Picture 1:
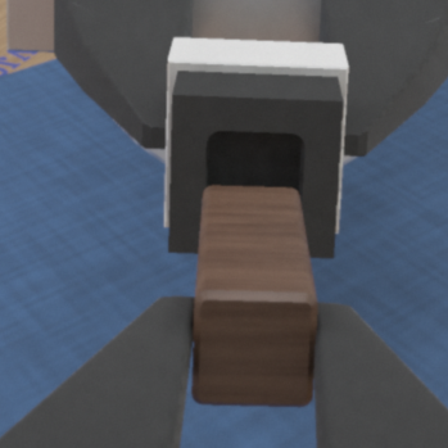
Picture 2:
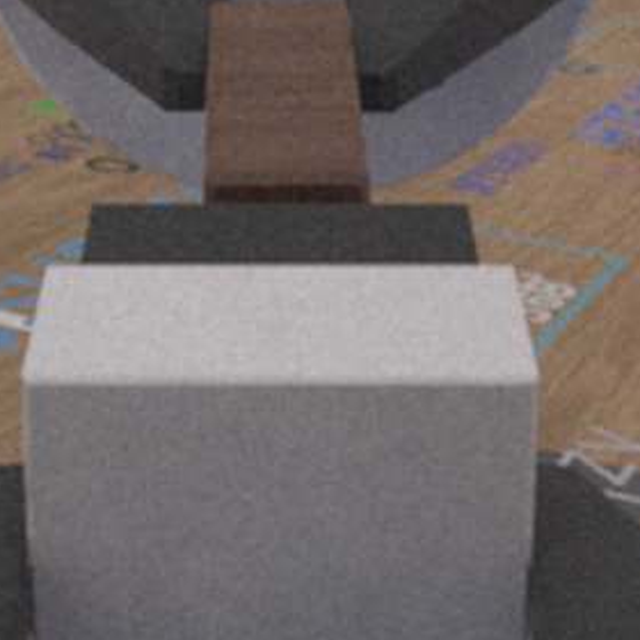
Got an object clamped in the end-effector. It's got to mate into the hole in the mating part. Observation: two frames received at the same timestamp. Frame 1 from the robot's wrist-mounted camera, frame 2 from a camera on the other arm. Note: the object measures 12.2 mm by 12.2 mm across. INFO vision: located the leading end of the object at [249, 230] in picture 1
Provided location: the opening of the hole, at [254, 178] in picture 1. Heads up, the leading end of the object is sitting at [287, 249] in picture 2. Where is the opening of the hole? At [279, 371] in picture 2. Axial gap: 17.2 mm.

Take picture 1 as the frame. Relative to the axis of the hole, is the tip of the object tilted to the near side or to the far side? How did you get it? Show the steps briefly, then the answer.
If it were straight, the object would be seen about 25° from end-on
It's seen about 21° from end-on
Its rear end leans 25 - 21 = 4° to the near side, so its tip points to the far side
=> Far side

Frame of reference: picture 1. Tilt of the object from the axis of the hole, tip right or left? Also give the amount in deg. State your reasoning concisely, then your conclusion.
Tip at [249, 230]
30 mm back along its center line: [254, 342]
If it were straight, that would be at [247, 361]
The difference has a component of 6.4 px right
At about 9.92 px/mm, that's 6.4 / 9.92 = 0.6 mm
Its rear end leans asin(0.6 / 30) = 1° that way, so its tip points left
=> Left, 1 deg

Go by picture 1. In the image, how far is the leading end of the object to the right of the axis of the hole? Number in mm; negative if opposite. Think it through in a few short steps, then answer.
Tip at [249, 230], hole at [254, 178]
Gap along the axis ≈ 17.2 mm
Pushed straight in, it lands at [250, 177]
Its miss has a component of 3.7 px left
Scale that way ≈ 7.05 px/mm
Offset = 3.7 / 7.05 = 0.5 mm
=> -0.5
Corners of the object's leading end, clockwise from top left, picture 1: [208, 188], [294, 191], [290, 272], [205, 270]
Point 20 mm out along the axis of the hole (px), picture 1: [253, 241]
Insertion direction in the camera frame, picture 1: [-0.01, -0.23, 0.97]
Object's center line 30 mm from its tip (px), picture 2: [279, 70]
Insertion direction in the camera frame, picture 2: [0.00, 0.27, -0.96]
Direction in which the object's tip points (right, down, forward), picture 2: [0.02, 0.34, -0.94]
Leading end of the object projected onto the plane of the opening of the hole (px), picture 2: [287, 370]
